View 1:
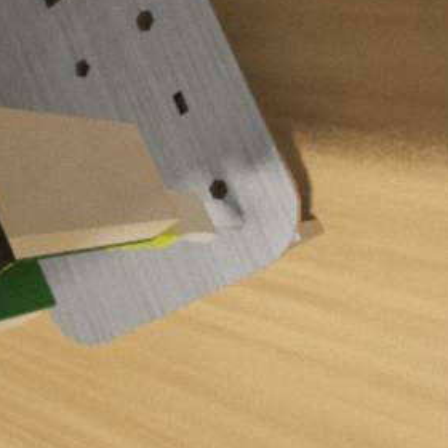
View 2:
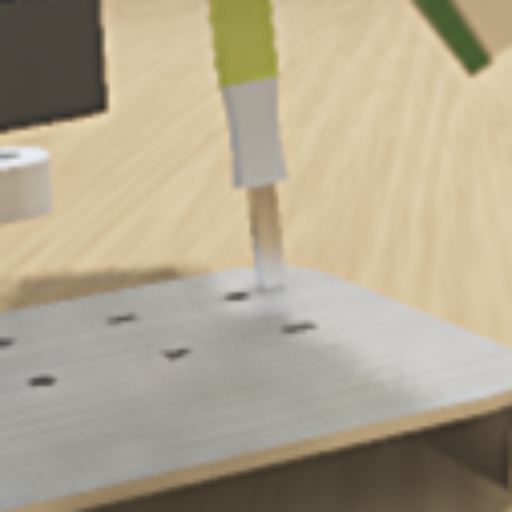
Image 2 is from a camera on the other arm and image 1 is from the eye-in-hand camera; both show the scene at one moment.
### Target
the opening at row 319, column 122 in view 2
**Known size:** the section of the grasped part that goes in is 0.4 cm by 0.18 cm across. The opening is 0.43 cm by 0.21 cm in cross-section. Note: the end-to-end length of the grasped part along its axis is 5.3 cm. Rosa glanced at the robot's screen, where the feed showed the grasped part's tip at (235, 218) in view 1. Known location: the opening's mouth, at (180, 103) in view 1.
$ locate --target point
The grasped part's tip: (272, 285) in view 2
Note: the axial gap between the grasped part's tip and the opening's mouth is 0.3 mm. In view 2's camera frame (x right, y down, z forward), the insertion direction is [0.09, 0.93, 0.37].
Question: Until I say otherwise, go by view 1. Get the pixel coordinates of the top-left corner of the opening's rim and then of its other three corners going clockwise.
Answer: (172, 96), (180, 90), (189, 110), (180, 116)
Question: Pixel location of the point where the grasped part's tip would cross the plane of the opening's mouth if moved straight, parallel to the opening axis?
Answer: (236, 218)
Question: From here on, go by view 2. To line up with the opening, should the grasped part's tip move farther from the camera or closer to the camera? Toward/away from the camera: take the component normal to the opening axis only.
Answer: Closer
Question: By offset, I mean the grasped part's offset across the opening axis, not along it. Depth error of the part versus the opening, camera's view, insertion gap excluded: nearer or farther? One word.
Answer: farther
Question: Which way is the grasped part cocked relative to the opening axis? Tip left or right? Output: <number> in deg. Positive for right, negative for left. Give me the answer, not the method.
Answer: 4.7
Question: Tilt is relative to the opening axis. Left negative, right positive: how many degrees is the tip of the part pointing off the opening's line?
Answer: 4.7°
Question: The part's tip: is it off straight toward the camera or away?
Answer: Toward, by 5.6°.
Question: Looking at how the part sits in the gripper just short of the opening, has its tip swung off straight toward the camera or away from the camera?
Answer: Its tip has swung 5.6° toward the camera.
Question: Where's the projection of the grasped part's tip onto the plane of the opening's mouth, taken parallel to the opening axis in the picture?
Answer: (272, 287)
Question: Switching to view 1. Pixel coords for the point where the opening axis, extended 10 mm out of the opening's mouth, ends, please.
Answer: (149, 97)
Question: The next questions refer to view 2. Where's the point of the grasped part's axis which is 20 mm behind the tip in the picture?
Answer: (256, 146)
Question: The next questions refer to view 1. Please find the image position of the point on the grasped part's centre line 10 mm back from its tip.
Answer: (213, 217)
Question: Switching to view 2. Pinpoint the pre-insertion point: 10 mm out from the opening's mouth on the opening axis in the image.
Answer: (117, 249)
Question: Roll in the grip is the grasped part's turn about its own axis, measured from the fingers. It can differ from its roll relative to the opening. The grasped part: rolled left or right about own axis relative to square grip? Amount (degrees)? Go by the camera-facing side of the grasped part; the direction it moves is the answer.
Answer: 0.1° right
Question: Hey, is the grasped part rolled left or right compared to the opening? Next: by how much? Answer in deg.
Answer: 4.4° right
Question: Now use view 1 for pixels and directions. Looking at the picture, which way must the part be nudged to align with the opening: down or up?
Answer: Up
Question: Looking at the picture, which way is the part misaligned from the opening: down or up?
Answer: Down
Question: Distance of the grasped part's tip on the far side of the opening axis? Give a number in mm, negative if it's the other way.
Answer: -12.9
